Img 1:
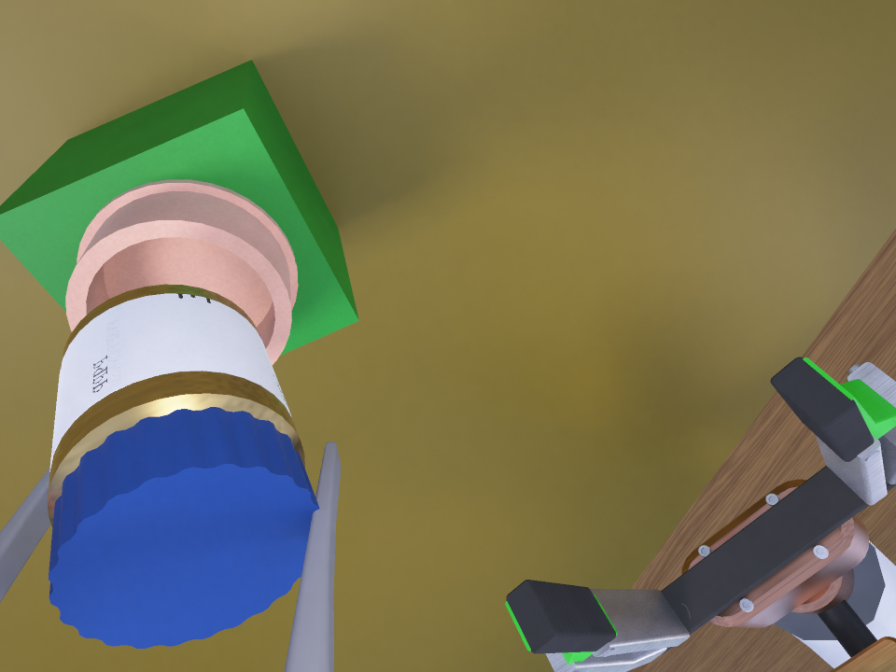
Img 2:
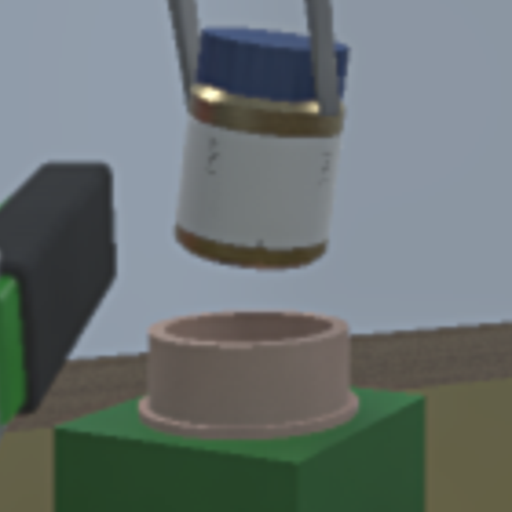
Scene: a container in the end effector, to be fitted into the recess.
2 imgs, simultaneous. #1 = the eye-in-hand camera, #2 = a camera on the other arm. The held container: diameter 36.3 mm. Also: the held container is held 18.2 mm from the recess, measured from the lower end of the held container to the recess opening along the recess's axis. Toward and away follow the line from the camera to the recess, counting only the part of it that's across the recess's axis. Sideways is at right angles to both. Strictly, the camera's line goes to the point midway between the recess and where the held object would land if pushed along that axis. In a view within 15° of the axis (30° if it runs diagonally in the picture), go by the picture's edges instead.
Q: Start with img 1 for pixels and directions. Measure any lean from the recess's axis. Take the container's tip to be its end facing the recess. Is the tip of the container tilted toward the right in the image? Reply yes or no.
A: no
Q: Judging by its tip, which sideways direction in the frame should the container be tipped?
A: Right
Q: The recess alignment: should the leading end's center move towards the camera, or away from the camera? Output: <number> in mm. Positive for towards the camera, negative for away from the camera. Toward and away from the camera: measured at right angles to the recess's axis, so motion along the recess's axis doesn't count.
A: -0.5
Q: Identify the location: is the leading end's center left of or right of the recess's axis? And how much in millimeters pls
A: 1.1 mm left
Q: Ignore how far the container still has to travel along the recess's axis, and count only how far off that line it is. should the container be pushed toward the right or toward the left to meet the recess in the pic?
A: toward the right
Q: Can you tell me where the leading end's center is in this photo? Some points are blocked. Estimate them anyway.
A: (168, 361)
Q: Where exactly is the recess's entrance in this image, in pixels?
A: (184, 317)
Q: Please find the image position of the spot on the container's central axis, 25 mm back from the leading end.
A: (180, 440)
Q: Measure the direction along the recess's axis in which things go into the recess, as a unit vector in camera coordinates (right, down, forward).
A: [-0.24, -0.53, 0.82]
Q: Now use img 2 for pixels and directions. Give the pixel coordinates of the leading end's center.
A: (249, 248)
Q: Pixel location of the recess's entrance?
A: (249, 326)
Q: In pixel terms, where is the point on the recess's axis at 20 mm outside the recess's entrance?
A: (249, 241)
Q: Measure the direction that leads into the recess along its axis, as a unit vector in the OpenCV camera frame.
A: [0.00, 1.00, -0.02]
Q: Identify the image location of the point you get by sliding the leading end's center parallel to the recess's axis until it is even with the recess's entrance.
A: (249, 325)
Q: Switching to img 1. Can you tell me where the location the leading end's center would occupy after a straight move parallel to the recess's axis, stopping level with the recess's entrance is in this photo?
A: (180, 314)
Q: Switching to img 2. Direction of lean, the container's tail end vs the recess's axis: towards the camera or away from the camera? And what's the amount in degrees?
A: 10° towards
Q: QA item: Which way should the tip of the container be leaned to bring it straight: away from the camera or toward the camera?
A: The tip should be leaned 10° toward the camera.
